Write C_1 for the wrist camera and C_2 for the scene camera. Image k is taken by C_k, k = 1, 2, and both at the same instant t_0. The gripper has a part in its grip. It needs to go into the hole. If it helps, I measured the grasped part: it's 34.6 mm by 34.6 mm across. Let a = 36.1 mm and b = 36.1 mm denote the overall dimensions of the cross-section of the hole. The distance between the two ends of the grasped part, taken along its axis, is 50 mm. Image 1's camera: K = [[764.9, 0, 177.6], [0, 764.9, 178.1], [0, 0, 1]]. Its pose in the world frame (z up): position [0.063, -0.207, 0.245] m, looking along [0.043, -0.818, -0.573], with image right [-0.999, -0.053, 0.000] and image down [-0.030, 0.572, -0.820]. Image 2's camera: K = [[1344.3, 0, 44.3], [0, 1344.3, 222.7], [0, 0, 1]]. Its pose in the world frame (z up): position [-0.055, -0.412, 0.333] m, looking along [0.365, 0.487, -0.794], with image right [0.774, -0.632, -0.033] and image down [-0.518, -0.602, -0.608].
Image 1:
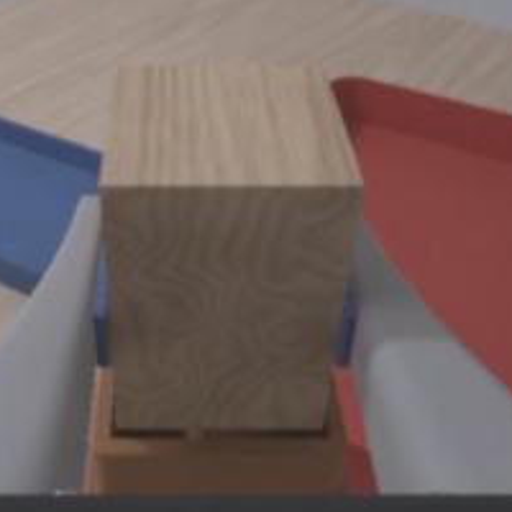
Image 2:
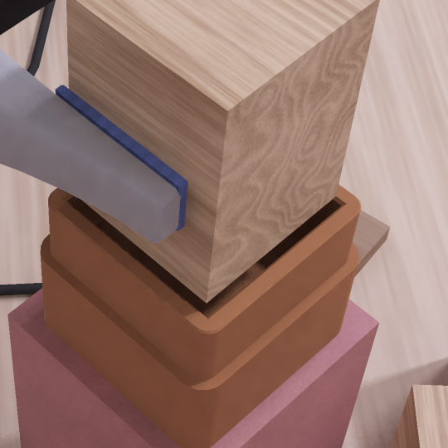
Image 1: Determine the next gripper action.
It's lined up and straight, so slide it straight in.
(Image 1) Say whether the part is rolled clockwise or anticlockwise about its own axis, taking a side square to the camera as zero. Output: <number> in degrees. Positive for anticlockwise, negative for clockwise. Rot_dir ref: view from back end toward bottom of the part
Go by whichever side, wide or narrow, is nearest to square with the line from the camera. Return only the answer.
4.1
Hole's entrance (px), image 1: (215, 354)
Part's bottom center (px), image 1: (215, 350)
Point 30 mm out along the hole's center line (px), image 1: (221, 229)
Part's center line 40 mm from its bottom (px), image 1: (222, 173)
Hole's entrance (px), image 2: (203, 201)
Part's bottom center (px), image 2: (203, 193)
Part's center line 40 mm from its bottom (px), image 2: (218, 39)
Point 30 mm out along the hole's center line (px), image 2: (214, 91)
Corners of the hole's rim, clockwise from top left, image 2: (66, 199), (200, 100), (342, 203), (207, 315)
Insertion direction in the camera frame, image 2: [0.03, 0.61, 0.79]
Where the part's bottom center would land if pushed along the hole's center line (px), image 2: (202, 199)
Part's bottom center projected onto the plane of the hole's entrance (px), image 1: (215, 356)
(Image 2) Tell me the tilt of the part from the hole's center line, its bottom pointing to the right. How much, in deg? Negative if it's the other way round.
0.0
